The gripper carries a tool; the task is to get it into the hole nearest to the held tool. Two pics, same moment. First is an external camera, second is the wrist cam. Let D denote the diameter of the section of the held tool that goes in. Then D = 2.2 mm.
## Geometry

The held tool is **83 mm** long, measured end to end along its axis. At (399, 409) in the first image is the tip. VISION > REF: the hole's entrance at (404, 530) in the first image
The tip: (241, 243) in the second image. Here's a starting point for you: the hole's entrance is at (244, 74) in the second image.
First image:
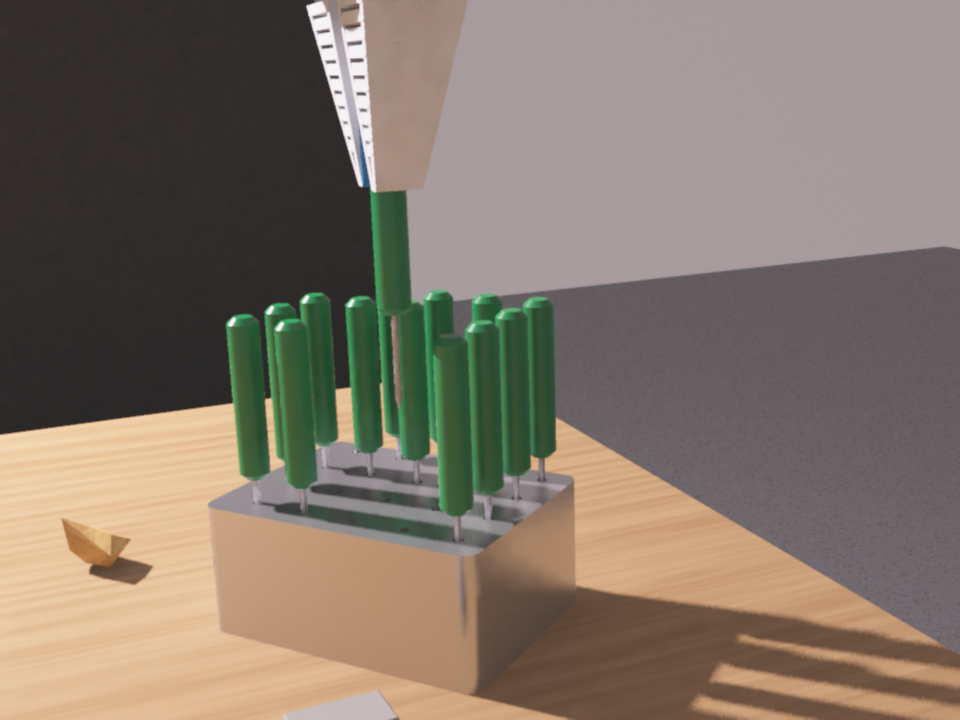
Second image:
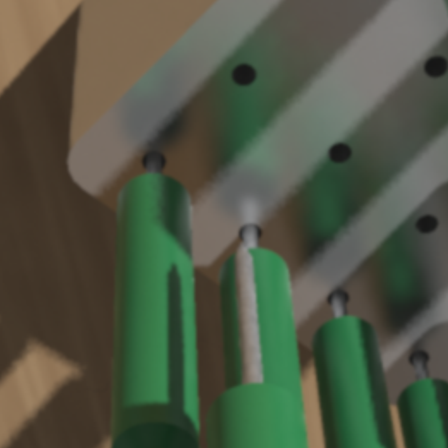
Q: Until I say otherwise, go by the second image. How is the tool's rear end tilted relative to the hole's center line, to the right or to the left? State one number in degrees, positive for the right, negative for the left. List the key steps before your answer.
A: Tip at (241, 243)
30 mm back along its center line: (254, 413)
If it were straight, that would be at (254, 413)
The difference has a component of 0.0 px to the left
At about 9.6 px/mm, that's 0.0 / 9.6 = 0.0 mm
Its rear end leans asin(0.0 / 30) = 0° that way
Answer: 0
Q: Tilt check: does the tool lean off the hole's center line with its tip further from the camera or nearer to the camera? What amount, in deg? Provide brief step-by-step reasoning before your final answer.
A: If it were straight, the tool would be seen about 36° from end-on
It's seen about 36° from end-on
Its rear end leans 36 - 36 = 0°
Answer: 0 degrees
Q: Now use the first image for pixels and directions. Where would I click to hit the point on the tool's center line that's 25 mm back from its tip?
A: (395, 326)
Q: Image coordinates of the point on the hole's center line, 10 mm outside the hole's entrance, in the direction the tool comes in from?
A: (402, 499)
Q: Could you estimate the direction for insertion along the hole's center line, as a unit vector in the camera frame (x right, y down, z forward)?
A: [0.03, 0.97, 0.24]
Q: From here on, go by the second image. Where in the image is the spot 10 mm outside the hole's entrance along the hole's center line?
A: (247, 112)
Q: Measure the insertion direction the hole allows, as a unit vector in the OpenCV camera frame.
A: [-0.09, -0.67, 0.74]
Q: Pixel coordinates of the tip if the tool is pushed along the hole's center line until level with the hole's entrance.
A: (228, 75)
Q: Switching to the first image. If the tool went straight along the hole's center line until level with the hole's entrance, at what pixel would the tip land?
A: (406, 532)
